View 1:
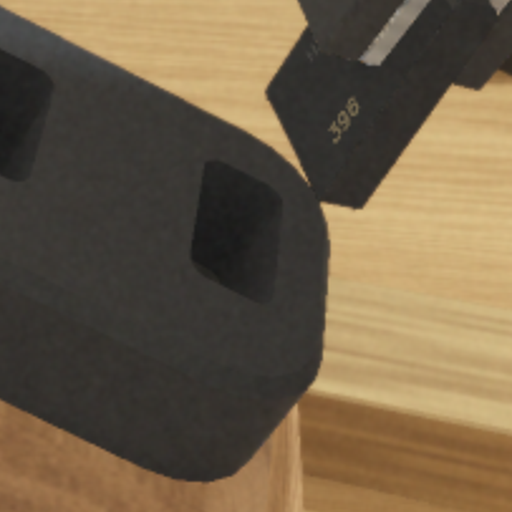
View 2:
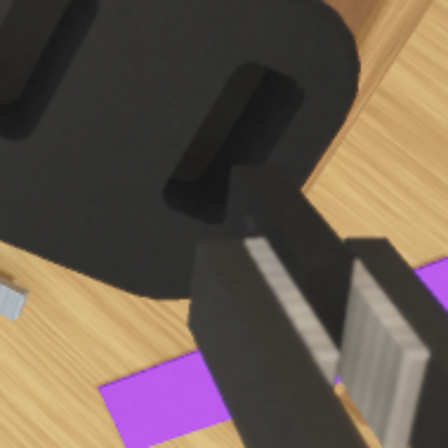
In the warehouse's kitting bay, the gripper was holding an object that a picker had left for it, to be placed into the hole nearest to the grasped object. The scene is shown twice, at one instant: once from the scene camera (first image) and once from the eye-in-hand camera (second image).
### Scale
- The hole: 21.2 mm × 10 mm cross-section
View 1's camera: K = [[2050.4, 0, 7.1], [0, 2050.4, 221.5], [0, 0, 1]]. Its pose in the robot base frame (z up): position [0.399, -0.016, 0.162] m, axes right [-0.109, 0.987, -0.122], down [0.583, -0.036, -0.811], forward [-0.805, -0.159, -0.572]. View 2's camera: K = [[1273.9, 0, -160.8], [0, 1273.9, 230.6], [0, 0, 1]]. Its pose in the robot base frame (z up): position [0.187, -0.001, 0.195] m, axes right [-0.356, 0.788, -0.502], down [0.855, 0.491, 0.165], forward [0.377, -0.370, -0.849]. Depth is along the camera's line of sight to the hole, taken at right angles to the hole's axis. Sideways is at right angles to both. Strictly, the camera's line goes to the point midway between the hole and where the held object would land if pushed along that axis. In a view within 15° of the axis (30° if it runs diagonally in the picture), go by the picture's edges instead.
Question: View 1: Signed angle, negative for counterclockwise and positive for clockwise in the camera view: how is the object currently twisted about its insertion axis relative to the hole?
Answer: -25°
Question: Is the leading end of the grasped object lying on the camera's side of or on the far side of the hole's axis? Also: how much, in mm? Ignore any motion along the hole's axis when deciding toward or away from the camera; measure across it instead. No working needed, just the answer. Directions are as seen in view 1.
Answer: Camera's side, 4.7 mm
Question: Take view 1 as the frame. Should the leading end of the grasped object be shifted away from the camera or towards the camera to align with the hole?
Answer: Away
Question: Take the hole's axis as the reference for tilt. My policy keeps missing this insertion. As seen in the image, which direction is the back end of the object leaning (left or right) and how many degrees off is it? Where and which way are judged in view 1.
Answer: Left, 2 degrees
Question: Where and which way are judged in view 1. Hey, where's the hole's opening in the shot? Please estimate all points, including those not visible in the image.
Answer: x=238, y=229
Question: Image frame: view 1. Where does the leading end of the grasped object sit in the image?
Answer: x=309, y=153
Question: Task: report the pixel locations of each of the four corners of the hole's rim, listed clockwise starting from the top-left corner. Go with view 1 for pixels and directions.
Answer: x=206, y=153, x=284, y=192, x=272, y=310, x=187, y=268
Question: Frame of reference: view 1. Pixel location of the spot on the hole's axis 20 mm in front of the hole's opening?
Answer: x=336, y=94
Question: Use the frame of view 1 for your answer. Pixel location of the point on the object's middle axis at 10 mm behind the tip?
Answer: x=359, y=78
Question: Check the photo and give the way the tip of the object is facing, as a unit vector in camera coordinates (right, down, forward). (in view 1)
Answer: [-0.41, 0.71, 0.57]
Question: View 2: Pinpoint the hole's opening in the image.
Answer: x=232, y=145
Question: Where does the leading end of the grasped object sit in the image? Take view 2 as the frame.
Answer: x=245, y=230
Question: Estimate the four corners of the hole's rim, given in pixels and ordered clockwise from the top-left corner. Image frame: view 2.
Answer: x=242, y=55, x=312, y=87, x=222, y=230, x=155, y=201
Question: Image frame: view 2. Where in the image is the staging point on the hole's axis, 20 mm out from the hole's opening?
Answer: x=281, y=212
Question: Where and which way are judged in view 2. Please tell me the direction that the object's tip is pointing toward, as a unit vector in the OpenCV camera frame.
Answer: [0.02, -0.40, 0.92]
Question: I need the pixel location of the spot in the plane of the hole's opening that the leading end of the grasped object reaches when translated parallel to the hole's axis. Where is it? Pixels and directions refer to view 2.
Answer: x=211, y=177
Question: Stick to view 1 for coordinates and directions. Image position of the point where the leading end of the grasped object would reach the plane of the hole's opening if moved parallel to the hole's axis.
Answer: x=233, y=255
